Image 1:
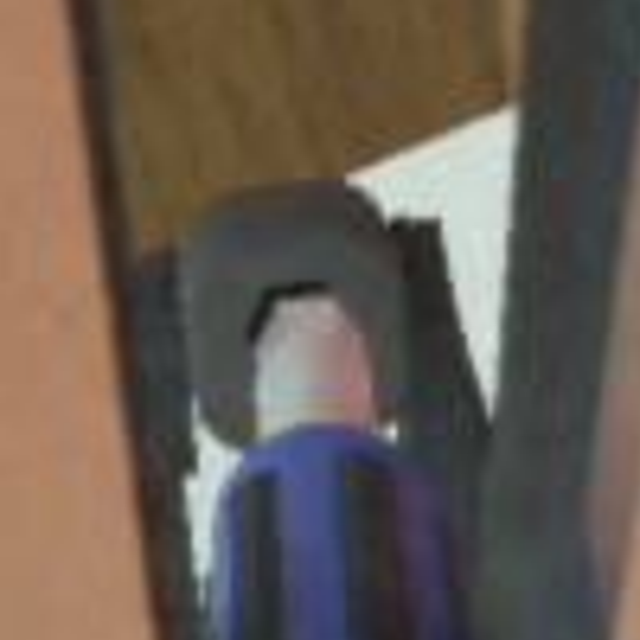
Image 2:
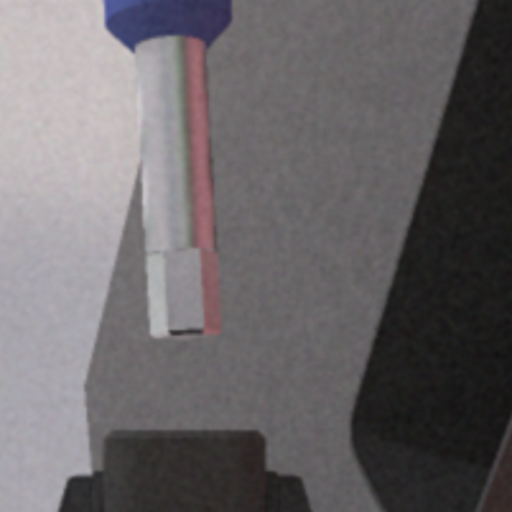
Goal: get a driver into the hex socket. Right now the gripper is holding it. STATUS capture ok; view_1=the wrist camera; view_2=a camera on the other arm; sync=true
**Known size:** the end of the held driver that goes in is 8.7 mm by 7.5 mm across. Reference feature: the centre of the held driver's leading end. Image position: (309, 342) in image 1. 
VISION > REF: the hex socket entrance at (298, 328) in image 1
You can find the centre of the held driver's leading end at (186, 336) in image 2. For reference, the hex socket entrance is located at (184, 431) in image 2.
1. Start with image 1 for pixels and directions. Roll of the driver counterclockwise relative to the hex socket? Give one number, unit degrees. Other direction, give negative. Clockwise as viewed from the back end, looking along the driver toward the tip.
0
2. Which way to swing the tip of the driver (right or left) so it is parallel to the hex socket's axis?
Left
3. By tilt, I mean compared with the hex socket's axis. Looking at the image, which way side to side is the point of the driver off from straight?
Right
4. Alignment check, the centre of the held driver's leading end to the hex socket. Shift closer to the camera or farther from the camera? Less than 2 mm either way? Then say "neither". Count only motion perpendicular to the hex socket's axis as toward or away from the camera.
Farther
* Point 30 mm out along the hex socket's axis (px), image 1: (330, 455)
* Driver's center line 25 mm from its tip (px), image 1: (319, 458)
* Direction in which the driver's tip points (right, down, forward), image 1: [0.04, -0.51, 0.86]
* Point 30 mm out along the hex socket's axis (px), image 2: (184, 179)
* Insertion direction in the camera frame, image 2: [0.00, 1.00, -0.01]
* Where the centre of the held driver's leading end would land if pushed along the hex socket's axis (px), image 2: (186, 431)
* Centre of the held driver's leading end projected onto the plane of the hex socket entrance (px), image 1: (298, 298)
